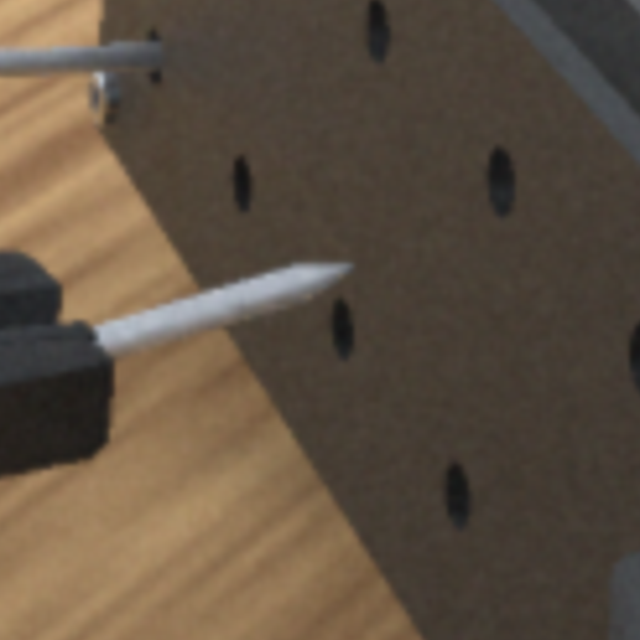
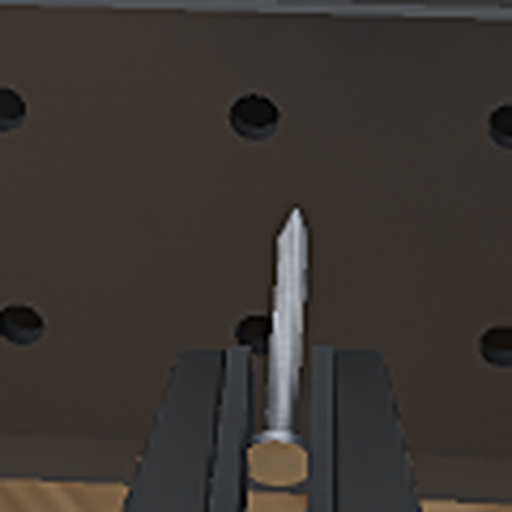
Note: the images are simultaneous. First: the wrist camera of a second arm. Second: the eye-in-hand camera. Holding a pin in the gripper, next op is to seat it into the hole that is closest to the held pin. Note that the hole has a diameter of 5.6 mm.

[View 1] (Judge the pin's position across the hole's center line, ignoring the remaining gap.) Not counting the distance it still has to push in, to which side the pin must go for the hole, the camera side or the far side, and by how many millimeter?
To the far side, 3.7 mm.
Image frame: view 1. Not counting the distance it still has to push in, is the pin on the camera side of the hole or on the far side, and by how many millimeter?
On the camera side, 3.7 mm.
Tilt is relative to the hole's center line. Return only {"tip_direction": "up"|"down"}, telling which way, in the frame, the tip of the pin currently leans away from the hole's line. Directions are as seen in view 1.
{"tip_direction": "up"}
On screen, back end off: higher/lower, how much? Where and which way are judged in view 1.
Lower, 13°
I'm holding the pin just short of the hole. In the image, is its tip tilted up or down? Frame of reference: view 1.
Up
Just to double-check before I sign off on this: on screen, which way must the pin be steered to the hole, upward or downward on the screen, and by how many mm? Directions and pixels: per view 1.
Upward, 5.7 mm
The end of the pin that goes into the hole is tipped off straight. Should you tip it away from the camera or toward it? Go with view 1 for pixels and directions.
away
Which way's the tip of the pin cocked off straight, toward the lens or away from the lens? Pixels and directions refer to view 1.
Toward
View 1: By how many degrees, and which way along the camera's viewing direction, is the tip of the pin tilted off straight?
4° toward the camera
